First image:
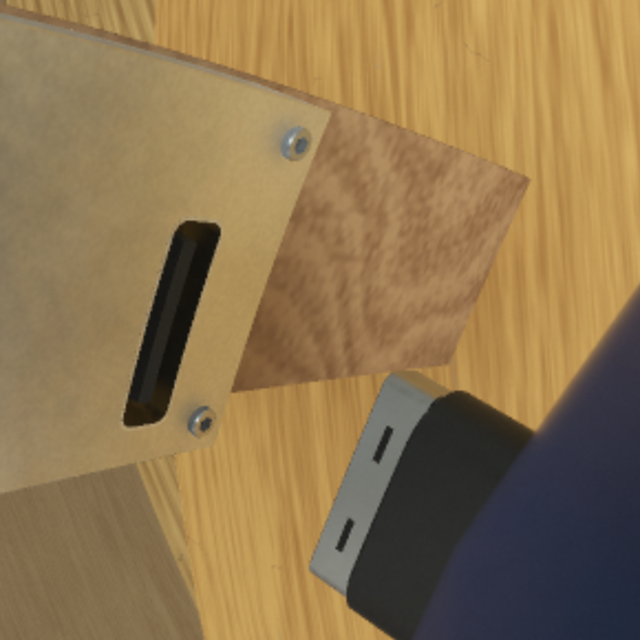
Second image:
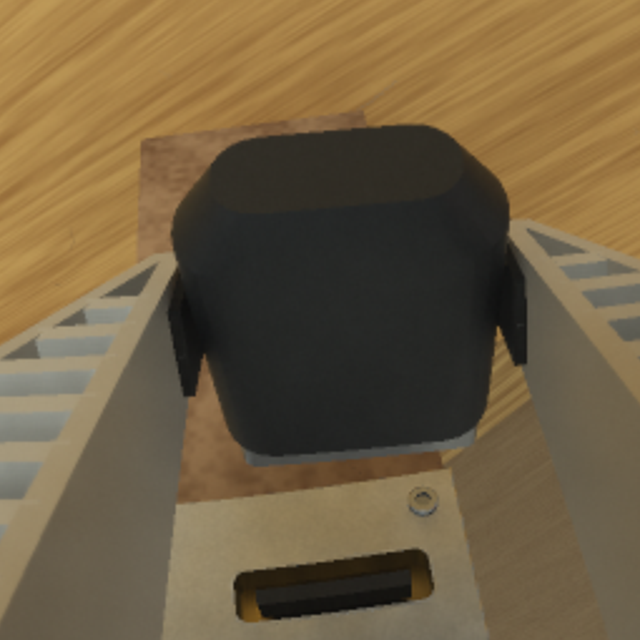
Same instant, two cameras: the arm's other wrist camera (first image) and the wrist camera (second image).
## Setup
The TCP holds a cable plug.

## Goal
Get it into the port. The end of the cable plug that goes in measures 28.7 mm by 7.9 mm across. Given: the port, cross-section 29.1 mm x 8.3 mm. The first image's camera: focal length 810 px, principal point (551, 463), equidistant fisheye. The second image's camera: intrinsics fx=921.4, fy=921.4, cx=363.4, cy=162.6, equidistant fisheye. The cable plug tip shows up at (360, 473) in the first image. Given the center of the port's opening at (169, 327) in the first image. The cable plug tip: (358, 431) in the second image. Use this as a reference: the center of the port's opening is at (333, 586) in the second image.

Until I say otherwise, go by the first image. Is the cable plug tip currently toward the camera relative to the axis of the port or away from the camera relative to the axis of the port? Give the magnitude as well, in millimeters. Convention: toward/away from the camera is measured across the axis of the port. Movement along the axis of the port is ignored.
away, 10.8 mm
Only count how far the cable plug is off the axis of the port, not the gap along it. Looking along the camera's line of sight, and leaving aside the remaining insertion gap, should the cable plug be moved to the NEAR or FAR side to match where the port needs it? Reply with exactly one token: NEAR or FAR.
NEAR
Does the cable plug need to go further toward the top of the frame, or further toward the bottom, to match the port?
Further toward the top
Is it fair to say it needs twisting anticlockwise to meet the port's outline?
Yes
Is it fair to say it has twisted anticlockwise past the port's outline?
No
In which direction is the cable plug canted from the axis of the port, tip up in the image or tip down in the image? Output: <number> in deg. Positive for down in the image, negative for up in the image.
0
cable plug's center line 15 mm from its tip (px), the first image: (457, 536)
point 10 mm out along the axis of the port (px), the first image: (217, 360)
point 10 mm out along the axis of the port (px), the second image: (328, 562)
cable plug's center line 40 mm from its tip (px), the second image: (339, 211)
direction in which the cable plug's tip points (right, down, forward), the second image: [0.04, 0.72, 0.69]
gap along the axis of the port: 30.0 mm
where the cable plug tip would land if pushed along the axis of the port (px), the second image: (367, 526)
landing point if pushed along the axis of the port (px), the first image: (202, 366)
